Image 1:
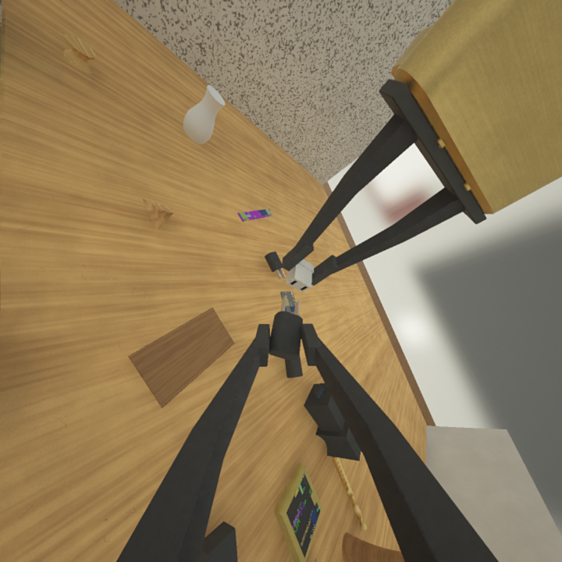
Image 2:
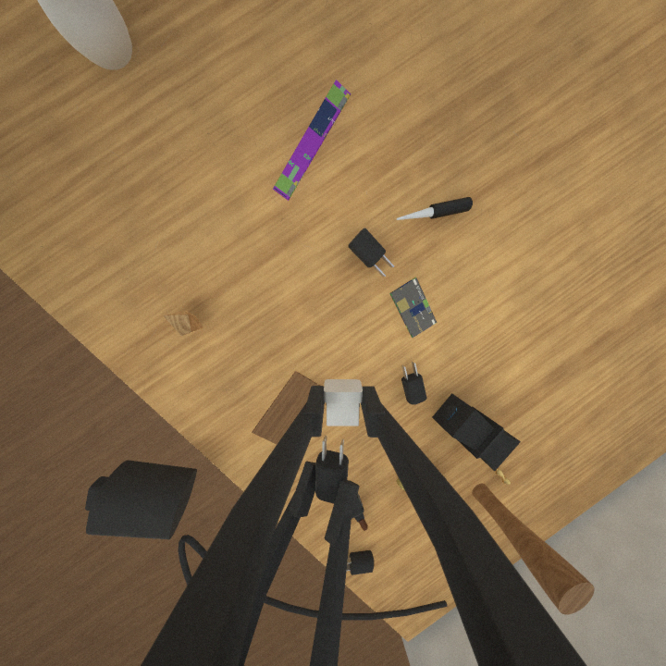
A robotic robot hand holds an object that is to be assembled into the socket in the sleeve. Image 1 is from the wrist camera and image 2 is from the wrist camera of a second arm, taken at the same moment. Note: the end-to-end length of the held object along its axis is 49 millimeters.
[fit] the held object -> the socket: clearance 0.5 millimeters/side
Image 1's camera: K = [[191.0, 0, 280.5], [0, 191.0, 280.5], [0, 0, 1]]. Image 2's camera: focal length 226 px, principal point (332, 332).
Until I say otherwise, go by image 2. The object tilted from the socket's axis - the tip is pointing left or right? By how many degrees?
2° right
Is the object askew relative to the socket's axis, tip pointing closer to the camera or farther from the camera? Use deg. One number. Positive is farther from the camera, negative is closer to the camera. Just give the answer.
0
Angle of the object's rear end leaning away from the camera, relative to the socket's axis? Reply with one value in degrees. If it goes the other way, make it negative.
0
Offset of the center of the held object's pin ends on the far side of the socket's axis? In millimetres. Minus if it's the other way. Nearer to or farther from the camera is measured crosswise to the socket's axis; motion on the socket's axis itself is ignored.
+1
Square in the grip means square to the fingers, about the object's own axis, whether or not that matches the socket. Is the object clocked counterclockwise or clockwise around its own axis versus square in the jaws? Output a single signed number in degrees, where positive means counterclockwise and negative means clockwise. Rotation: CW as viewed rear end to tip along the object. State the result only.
-23
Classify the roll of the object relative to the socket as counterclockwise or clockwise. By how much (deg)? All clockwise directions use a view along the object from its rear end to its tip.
14° counterclockwise
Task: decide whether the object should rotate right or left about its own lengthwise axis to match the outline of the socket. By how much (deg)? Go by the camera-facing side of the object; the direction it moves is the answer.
14° right
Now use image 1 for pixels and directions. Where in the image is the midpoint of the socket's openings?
(298, 285)
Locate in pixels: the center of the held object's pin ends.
(291, 299)
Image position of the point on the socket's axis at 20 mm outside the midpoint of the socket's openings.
(296, 304)
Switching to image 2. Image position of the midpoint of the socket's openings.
(342, 419)
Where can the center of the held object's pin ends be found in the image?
(333, 440)
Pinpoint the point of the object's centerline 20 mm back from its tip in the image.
(332, 462)
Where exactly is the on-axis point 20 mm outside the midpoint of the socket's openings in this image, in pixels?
(342, 443)
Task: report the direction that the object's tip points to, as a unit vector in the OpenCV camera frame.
[0.04, -0.96, -0.29]
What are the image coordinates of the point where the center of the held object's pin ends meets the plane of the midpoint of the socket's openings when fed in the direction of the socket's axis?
(333, 419)
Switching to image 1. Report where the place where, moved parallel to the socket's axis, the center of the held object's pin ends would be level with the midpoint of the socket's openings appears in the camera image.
(293, 283)
